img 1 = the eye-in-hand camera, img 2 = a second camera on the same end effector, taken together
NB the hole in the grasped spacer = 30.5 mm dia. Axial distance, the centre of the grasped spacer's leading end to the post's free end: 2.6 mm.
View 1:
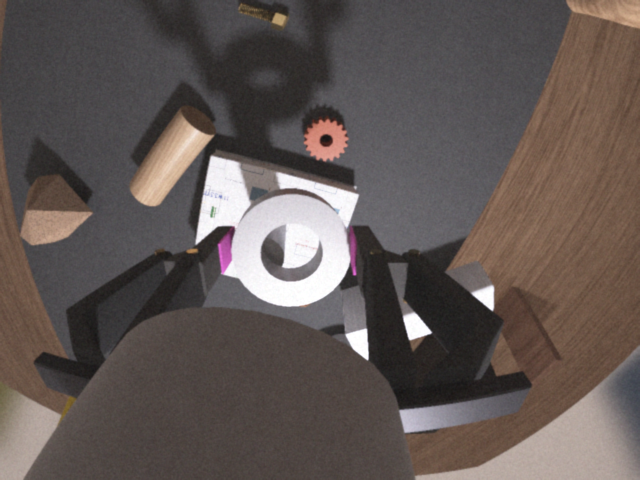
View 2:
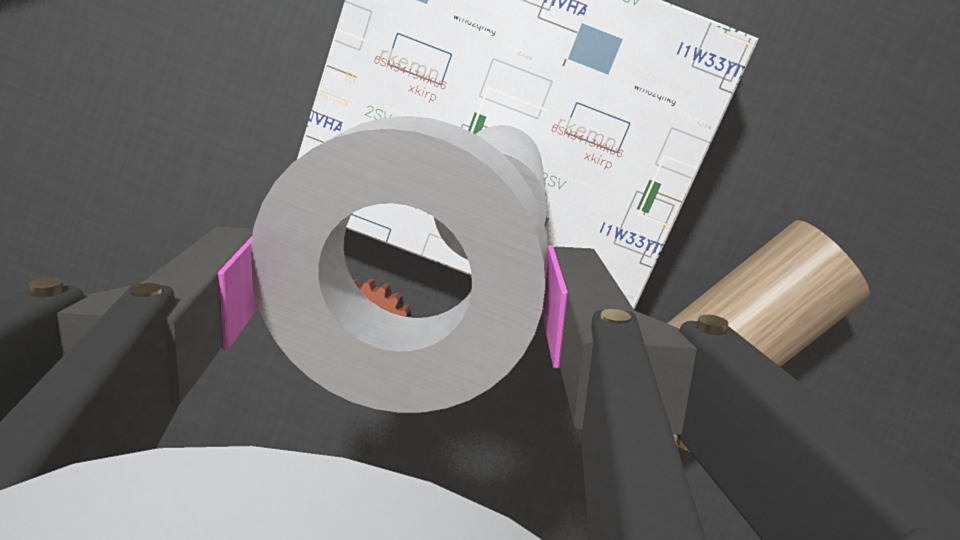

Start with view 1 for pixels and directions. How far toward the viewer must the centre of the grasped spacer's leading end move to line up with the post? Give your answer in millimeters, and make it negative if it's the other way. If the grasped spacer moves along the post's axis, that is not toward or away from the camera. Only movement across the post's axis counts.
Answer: -13
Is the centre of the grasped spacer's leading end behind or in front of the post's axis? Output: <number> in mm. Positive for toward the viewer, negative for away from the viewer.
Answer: 13
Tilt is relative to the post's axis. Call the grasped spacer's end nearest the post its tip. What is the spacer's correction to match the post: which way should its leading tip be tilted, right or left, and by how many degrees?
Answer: Right, 2 degrees
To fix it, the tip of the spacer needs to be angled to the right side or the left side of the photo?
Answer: It needs to be angled to the right side.
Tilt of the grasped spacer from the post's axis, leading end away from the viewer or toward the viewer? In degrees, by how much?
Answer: Away, 4°
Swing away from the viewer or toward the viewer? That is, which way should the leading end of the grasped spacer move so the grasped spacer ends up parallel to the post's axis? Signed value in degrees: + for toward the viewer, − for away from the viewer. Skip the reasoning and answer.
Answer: 4
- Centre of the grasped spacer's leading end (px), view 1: (290, 241)
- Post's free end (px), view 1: (262, 257)
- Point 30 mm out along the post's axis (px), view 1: (257, 286)
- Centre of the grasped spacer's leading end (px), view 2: (412, 252)
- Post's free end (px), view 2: (489, 209)
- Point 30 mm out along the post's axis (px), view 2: (480, 242)
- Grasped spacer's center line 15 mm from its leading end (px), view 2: (396, 276)
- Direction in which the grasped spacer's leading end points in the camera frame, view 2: [0.13, -0.33, 0.93]
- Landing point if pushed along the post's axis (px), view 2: (414, 249)
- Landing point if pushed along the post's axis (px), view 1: (290, 239)
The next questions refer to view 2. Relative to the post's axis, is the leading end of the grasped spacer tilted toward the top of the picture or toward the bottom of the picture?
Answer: Up
